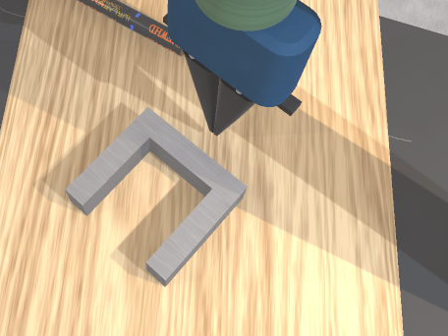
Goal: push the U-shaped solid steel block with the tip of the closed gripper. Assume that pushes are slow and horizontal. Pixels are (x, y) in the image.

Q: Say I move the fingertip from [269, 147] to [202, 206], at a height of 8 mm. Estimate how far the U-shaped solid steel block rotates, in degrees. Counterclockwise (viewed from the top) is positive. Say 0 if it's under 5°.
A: -17
